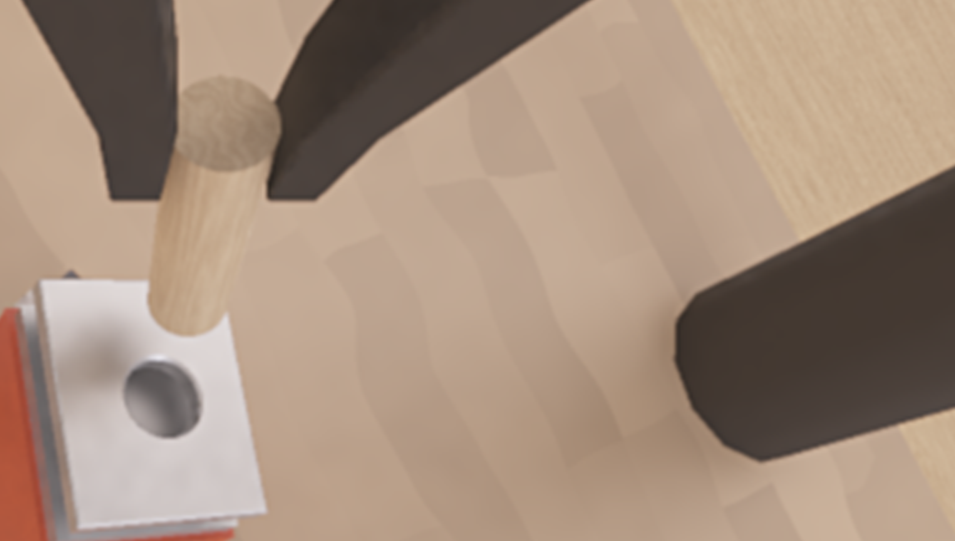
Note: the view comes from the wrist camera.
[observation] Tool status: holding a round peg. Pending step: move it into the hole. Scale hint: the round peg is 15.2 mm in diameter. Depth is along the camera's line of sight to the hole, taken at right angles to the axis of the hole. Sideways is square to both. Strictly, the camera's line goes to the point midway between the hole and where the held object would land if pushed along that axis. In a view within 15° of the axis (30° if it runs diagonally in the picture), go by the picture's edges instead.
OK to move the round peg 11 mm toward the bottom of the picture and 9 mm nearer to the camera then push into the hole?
No. Swing the round peg's tail end 14° toward the bottom of the picture and 14° further from the camera, pivoting on its tip. Then make that move, and push it straight in.
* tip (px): (187, 299)
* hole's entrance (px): (163, 396)
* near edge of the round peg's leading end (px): (160, 327)
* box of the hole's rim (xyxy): [125, 358, 200, 435]
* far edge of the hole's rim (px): (189, 373)
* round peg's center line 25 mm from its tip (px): (202, 229)
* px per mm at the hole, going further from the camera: 4.4
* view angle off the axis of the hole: 32°
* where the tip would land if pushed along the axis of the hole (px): (156, 329)
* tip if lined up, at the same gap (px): (195, 370)
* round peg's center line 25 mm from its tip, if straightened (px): (254, 234)
